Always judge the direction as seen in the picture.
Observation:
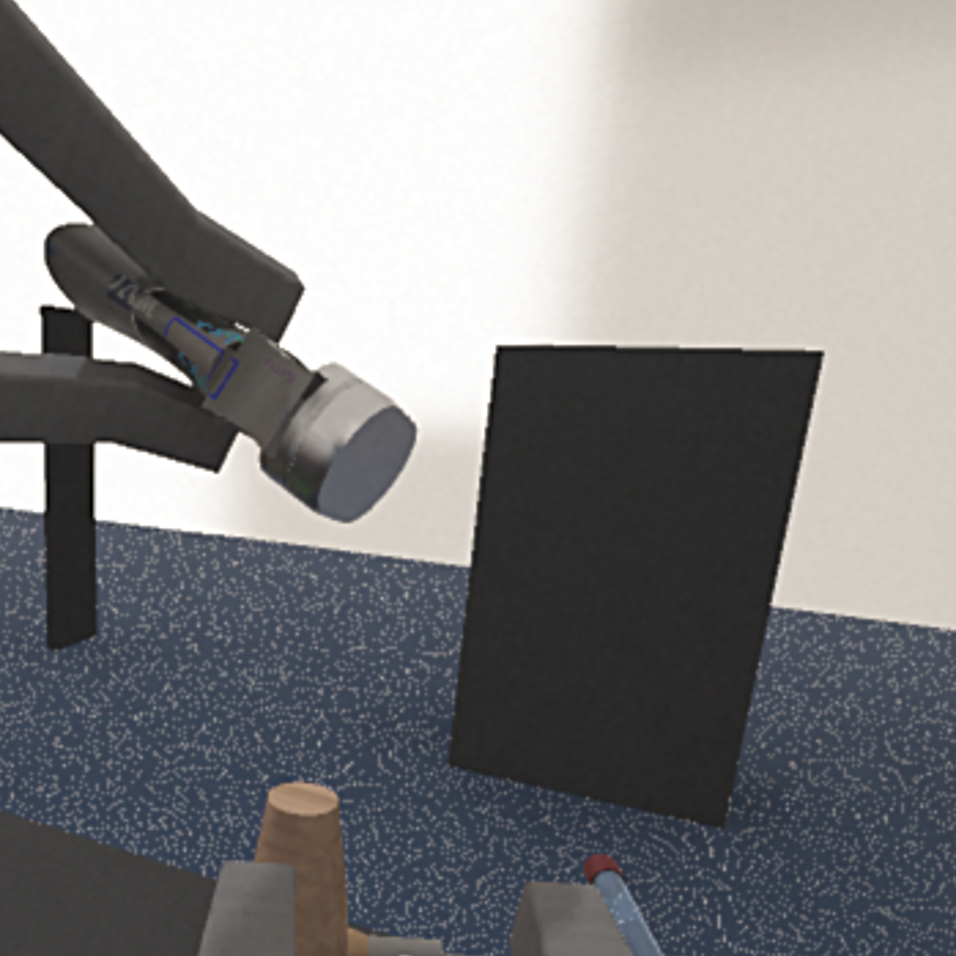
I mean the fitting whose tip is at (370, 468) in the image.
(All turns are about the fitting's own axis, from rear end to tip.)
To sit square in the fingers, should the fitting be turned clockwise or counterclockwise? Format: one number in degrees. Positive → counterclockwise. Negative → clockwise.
+16
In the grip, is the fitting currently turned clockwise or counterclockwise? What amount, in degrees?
16° clockwise
